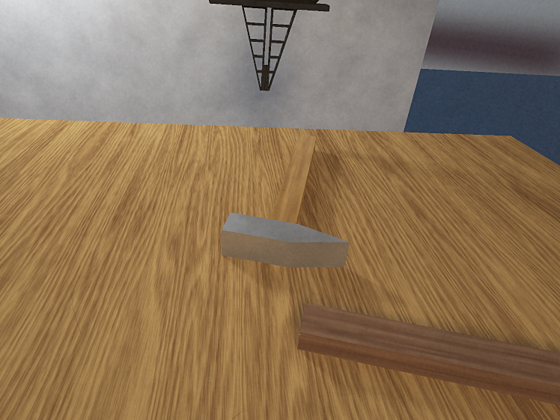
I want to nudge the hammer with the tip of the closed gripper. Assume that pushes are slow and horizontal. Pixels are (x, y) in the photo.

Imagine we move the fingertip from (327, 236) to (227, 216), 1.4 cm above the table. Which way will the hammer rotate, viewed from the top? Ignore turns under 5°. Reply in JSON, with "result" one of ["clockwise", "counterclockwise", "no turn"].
{"result": "counterclockwise"}
